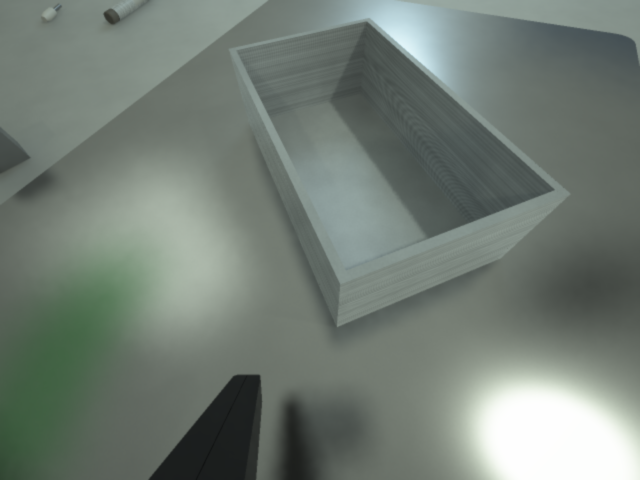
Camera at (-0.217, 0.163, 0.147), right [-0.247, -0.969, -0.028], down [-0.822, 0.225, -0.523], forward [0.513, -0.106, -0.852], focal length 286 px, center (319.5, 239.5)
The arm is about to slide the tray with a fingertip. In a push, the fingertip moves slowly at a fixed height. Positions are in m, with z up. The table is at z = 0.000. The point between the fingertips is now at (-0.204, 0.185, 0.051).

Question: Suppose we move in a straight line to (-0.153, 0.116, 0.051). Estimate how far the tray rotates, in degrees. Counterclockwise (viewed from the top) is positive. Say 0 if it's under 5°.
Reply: 18

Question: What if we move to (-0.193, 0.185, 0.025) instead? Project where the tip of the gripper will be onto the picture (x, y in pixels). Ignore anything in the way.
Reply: (261, 361)

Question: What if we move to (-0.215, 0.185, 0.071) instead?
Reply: (235, 433)

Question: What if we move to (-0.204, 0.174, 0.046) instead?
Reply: (286, 376)

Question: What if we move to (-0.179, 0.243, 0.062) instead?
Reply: (30, 346)

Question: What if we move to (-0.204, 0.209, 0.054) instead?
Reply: (161, 407)

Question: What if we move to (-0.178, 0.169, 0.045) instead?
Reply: (288, 299)

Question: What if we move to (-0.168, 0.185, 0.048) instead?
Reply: (240, 282)

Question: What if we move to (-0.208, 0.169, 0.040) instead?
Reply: (307, 389)
